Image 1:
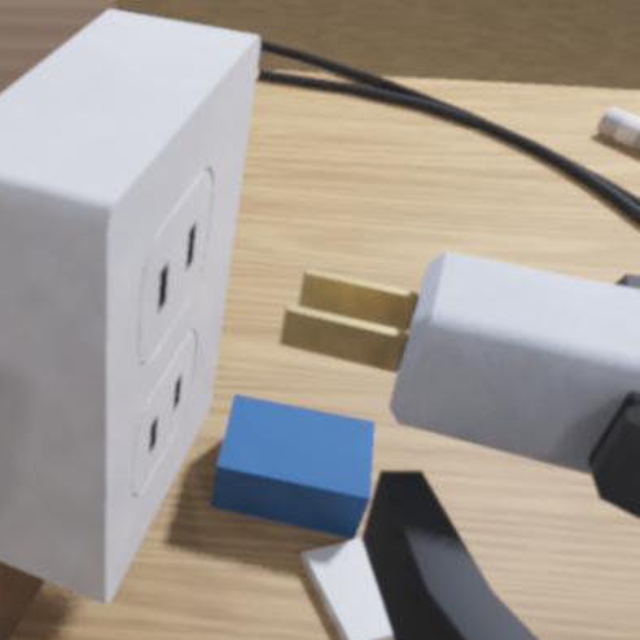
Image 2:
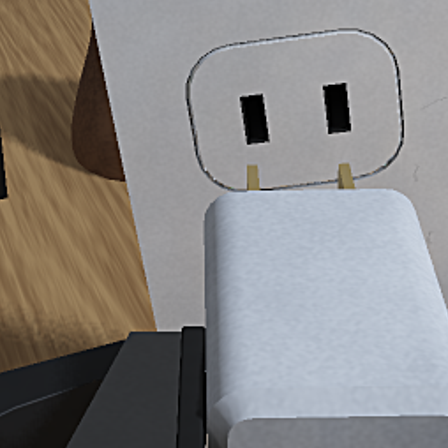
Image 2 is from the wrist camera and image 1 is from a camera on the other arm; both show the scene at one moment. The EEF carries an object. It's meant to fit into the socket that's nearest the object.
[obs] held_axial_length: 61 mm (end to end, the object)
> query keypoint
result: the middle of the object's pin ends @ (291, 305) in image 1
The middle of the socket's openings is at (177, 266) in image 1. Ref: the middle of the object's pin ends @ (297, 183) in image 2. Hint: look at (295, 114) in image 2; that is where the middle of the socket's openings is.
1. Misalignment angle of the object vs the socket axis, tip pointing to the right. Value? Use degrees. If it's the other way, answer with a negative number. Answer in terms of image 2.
-1
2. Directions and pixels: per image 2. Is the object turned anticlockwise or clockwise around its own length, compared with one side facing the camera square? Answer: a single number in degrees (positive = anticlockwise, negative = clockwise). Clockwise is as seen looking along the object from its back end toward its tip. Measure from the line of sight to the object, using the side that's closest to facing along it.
-9
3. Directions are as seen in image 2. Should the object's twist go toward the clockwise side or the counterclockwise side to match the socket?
counterclockwise
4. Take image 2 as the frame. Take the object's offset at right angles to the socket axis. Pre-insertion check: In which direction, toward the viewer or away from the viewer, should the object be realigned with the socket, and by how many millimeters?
Toward the viewer, 0.7 mm
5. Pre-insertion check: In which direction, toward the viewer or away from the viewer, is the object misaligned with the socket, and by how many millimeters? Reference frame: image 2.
Away from the viewer, 0.7 mm
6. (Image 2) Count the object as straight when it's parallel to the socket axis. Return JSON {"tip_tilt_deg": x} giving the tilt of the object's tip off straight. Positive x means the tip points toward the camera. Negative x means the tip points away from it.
{"tip_tilt_deg": -2}
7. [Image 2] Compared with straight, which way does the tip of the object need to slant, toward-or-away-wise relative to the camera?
Toward the camera
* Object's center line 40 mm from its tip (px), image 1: (567, 369)
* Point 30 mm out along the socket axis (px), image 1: (358, 315)
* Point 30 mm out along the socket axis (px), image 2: (309, 216)
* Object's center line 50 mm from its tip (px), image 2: (332, 406)
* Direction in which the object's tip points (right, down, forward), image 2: [-0.01, -0.44, 0.90]
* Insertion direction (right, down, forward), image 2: [0.00, -0.47, 0.88]
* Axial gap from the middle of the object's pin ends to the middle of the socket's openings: 19.8 mm
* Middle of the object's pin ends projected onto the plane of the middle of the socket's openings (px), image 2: (289, 118)
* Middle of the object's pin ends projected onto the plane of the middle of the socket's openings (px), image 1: (175, 273)
